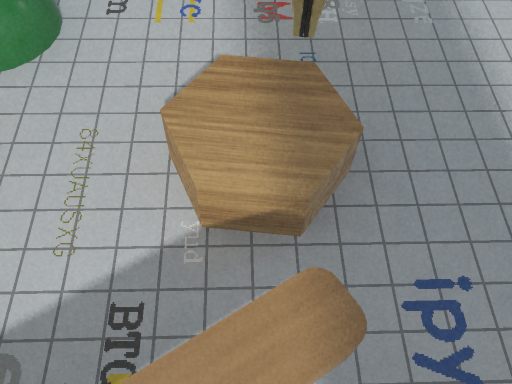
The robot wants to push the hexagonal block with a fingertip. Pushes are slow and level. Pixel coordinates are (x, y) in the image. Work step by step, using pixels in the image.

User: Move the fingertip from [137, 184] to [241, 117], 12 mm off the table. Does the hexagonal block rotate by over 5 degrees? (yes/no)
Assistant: Center of mass: [260, 142]
Looking along the push, its line passes 17 mm left of the center of mass.
Pushing on the left turns it clockwise.
Answer: yes
